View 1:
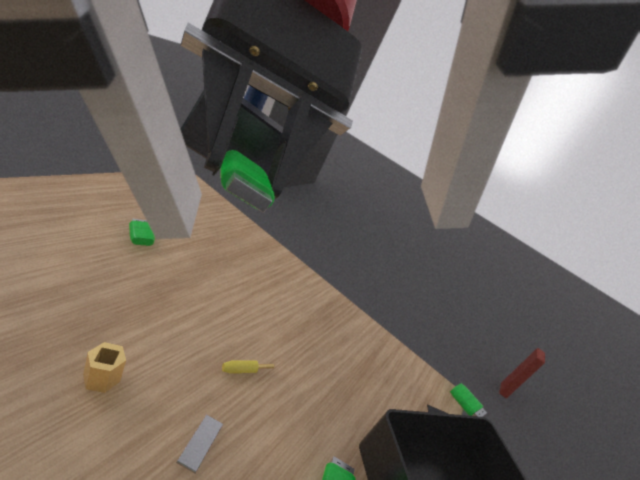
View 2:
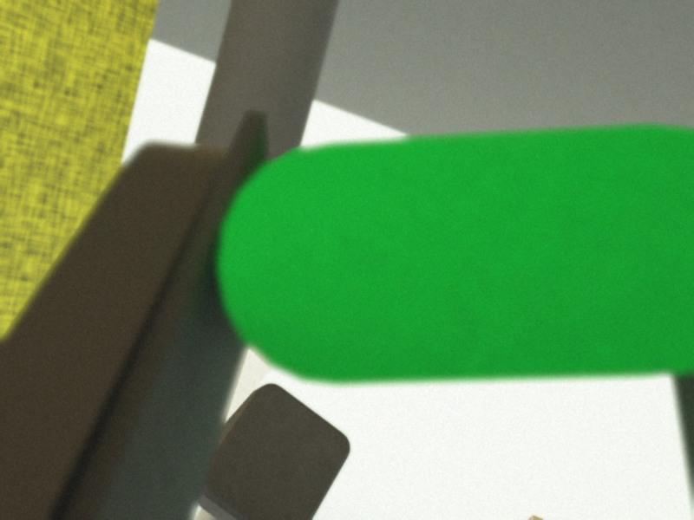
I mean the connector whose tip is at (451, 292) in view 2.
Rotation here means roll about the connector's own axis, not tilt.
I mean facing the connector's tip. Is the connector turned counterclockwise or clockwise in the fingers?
clockwise
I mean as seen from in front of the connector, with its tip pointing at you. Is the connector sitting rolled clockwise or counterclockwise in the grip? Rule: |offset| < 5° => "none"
clockwise
